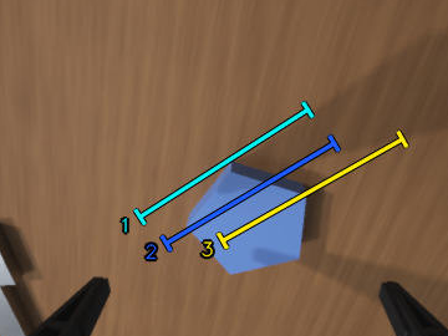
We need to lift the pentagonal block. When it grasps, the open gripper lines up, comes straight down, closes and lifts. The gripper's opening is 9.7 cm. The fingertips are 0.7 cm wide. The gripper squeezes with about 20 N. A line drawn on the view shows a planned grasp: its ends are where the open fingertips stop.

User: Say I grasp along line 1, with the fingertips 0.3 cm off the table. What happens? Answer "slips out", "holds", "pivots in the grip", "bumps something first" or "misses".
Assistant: slips out
